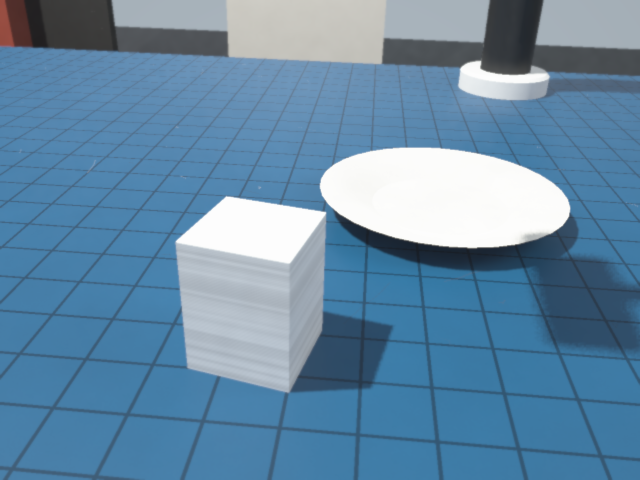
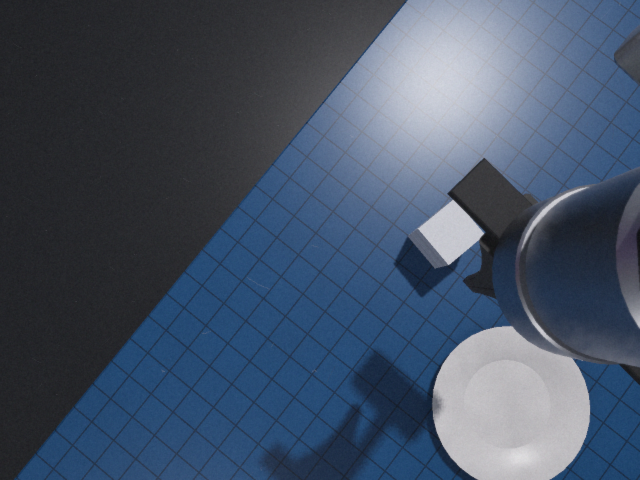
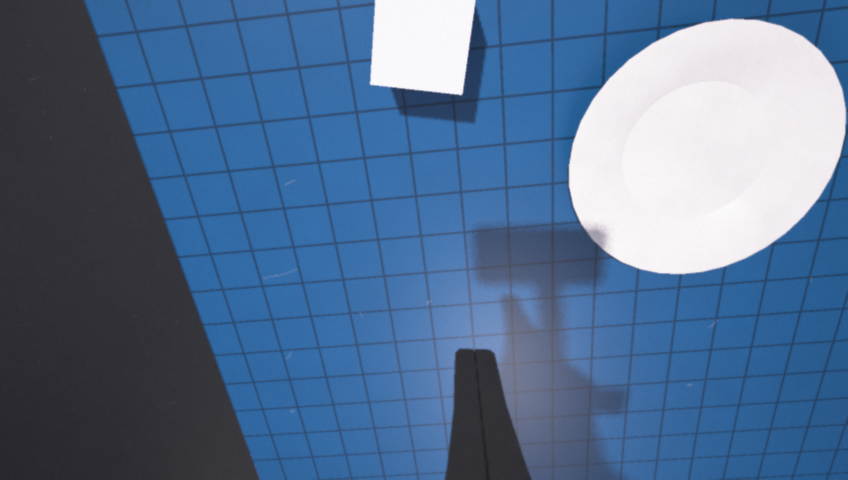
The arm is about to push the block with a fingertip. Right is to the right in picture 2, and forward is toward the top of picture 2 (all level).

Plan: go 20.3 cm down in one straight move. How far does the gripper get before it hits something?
About 19.8 cm
